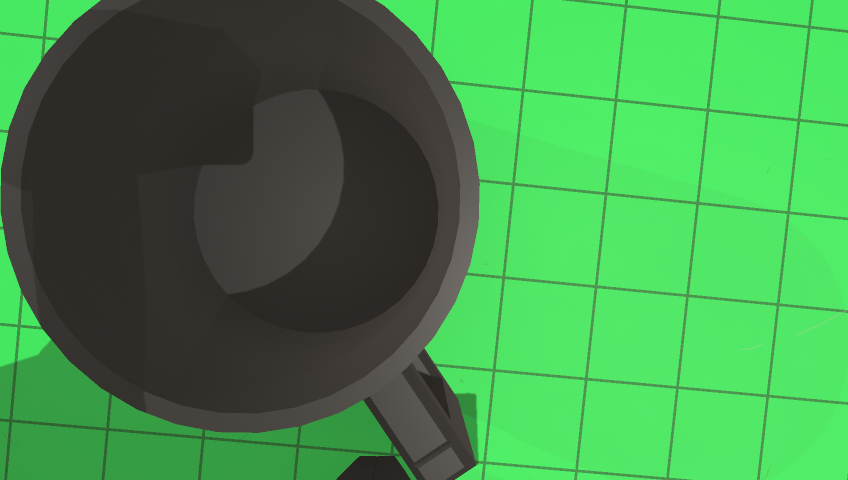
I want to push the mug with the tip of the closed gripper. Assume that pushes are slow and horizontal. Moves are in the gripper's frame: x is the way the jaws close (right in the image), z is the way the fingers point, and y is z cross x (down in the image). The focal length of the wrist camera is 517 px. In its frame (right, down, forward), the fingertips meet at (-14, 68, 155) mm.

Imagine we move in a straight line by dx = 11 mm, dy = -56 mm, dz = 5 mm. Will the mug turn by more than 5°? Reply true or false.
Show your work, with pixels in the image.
The push goes from (377, 466) to (414, 279).
In the image, it goes mostly up.
The center of mass is at (310, 226). Projected to the push's height, it's at (321, 226).
The push's line passes right of the center of mass.
Pushing up, right of the center of mass, turns it counterclockwise.
Answer: true
